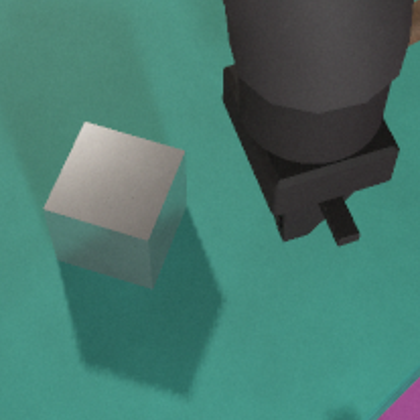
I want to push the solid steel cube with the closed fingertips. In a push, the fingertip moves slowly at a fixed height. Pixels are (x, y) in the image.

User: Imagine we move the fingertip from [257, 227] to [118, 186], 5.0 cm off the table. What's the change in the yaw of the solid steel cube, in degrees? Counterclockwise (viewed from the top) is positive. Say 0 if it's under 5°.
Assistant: 0
